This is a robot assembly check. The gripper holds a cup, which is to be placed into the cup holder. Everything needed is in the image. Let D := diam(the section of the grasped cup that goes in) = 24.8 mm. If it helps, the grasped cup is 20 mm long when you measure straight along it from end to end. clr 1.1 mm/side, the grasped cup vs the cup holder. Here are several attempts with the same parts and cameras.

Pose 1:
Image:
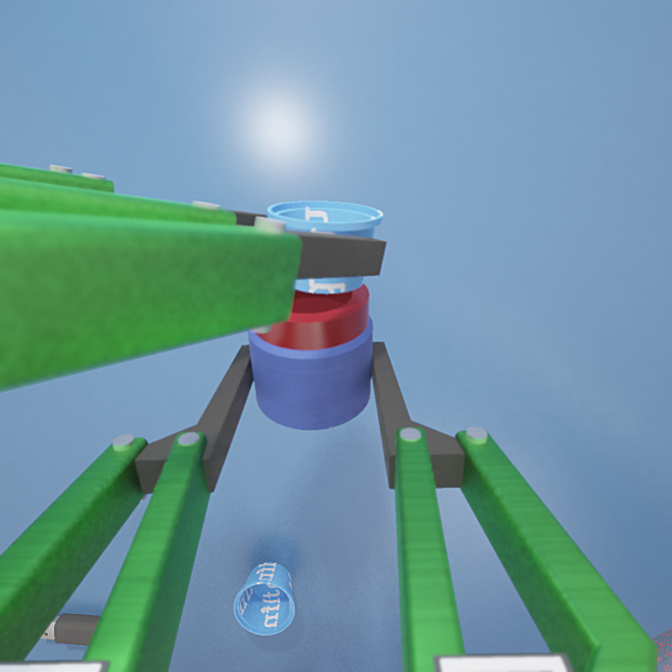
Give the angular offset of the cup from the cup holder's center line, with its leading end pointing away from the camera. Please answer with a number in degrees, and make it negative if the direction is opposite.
-5

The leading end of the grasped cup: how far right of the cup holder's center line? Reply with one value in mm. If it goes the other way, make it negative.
4.4

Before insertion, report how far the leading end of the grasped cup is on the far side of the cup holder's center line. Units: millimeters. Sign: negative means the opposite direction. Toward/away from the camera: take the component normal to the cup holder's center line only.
-0.9

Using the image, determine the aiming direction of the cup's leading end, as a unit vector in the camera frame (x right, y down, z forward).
[-0.05, 0.90, 0.44]

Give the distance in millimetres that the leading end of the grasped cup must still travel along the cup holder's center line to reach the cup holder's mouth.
5.1 mm

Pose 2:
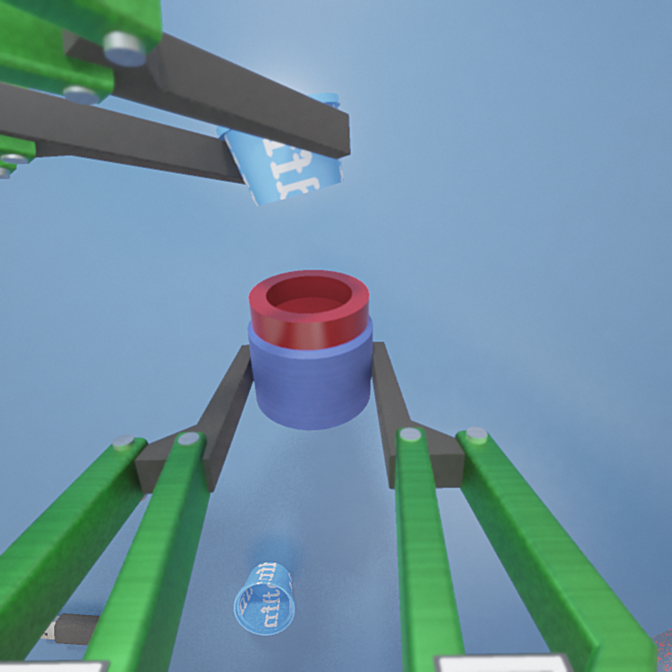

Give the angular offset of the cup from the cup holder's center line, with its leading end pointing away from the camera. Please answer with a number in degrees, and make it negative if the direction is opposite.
-13

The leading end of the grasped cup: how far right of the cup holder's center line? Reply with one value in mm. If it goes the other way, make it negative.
-1.4

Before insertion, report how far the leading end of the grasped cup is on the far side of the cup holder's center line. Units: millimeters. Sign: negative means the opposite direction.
-1.5

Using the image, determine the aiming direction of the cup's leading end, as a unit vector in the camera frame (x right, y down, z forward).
[0.26, 0.91, 0.32]

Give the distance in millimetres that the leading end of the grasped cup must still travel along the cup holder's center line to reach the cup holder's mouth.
30.7 mm

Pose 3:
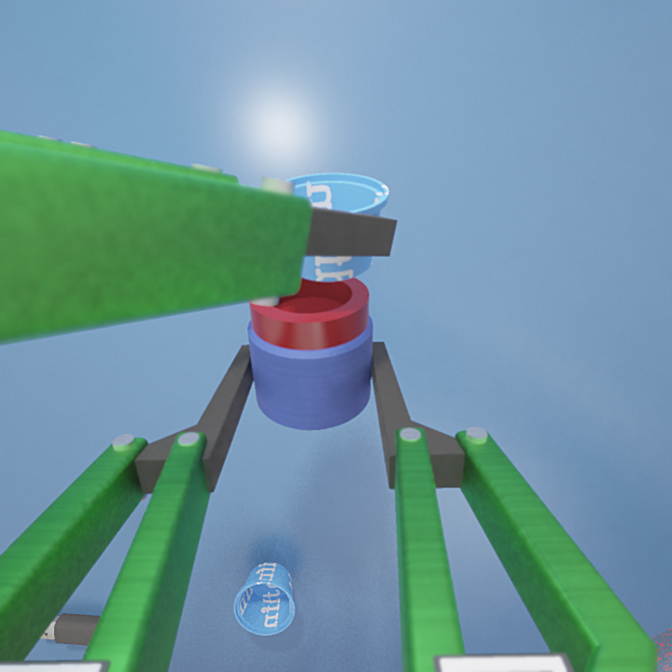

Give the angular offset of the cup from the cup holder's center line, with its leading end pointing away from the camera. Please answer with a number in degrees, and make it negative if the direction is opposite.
5

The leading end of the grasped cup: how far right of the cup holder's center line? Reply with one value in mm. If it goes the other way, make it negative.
6.6

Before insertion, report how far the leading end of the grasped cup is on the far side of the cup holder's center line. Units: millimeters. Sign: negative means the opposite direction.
-2.0

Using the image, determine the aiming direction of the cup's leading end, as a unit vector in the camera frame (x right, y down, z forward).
[0.03, 0.80, 0.60]

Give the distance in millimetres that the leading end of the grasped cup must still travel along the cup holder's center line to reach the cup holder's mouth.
11.5 mm

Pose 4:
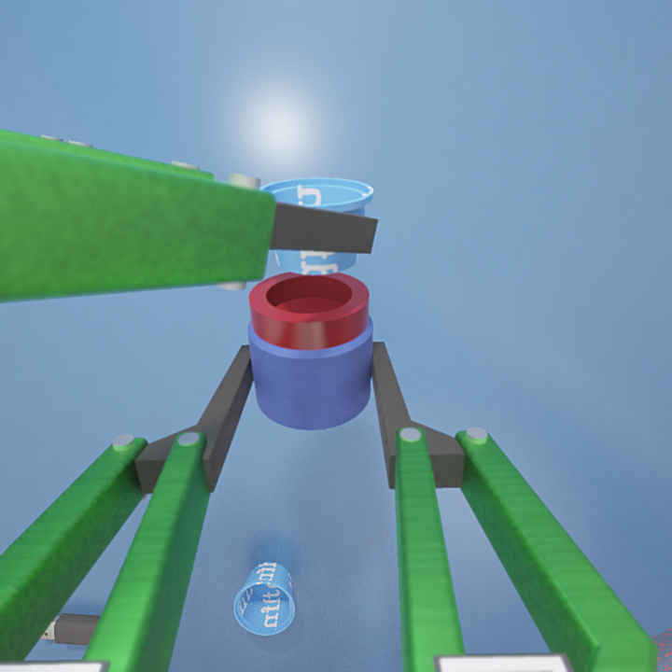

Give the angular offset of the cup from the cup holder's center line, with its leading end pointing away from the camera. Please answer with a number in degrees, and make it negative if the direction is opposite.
0

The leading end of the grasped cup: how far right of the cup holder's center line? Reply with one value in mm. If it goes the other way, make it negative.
2.9

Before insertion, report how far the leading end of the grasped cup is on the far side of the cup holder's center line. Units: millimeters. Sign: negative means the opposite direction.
3.1

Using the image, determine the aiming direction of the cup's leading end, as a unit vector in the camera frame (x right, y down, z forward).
[0.01, 0.85, 0.52]

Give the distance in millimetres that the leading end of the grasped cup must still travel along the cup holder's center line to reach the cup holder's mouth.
10.2 mm

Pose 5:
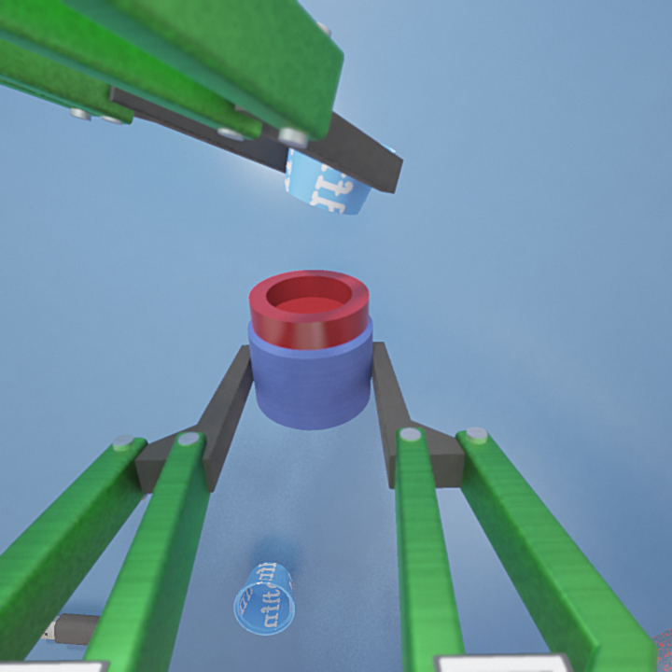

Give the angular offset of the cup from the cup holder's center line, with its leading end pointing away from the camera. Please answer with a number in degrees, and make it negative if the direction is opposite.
-2

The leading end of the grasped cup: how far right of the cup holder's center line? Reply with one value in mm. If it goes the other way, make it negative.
5.2

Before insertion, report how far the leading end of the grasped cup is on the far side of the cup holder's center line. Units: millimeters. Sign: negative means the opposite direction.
16.4

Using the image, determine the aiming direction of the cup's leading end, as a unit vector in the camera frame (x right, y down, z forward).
[-0.32, 0.83, 0.45]

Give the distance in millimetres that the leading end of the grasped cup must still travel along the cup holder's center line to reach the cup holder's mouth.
24.6 mm

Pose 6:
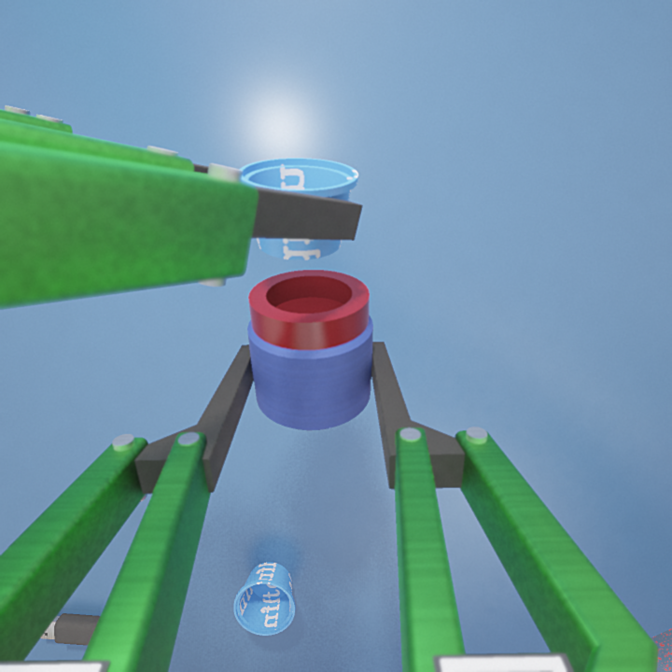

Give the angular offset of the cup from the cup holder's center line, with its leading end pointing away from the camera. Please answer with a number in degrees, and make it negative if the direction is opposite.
4

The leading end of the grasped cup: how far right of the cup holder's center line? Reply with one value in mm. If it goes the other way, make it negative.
-2.1

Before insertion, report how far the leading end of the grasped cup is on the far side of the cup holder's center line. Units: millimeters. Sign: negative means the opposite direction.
3.3

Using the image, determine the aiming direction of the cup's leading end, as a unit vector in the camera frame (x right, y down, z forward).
[-0.03, 0.82, 0.57]

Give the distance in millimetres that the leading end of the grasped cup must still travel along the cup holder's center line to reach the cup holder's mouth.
15.4 mm

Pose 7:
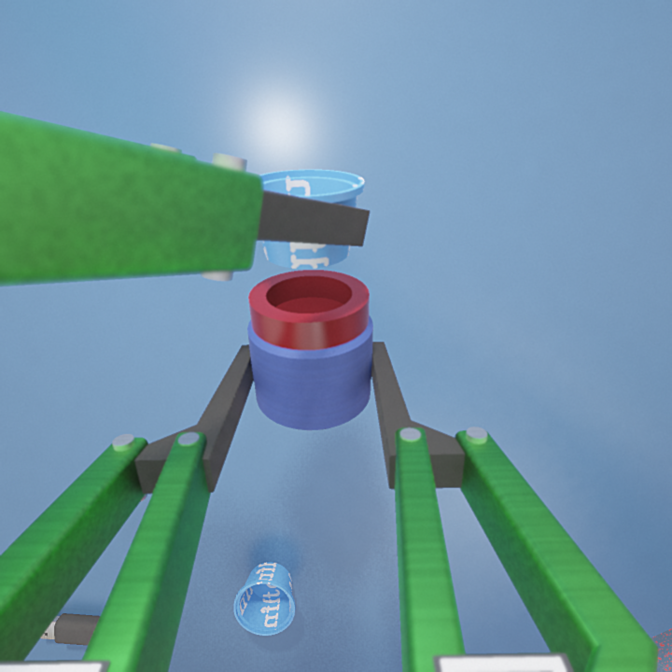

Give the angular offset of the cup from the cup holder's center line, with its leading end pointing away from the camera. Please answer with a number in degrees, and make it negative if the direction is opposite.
0

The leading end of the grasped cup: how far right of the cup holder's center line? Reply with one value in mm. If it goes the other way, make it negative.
0.0

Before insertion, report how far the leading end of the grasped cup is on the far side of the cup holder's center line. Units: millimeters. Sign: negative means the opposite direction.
0.0

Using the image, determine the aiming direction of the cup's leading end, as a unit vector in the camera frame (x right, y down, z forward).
[0.01, 0.85, 0.52]

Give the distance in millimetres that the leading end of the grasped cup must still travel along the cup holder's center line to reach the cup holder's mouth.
13.3 mm

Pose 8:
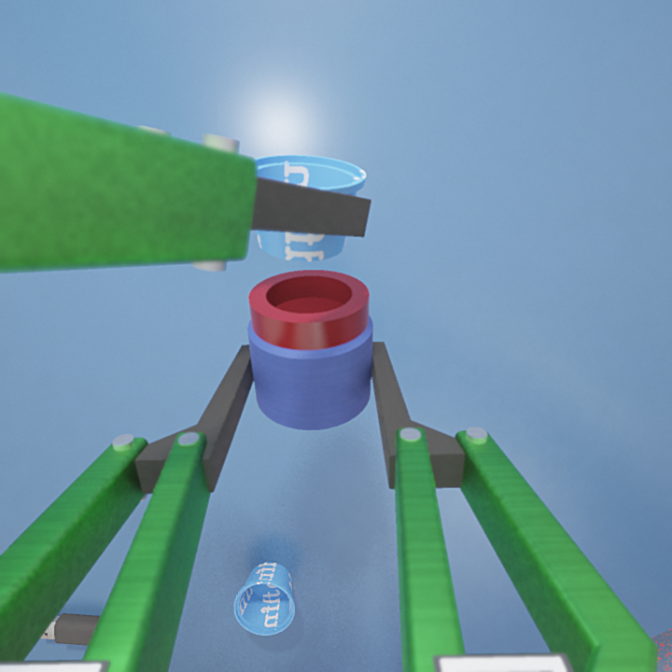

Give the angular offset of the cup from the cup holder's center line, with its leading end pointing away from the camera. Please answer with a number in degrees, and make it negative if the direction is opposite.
4

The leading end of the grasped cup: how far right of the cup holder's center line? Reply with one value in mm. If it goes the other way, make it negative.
-1.5

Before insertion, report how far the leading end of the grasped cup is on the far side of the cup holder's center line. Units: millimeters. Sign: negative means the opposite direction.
-1.5

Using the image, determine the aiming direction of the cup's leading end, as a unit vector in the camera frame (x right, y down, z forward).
[-0.07, 0.82, 0.57]

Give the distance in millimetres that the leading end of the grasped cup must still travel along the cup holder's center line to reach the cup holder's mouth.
16.9 mm
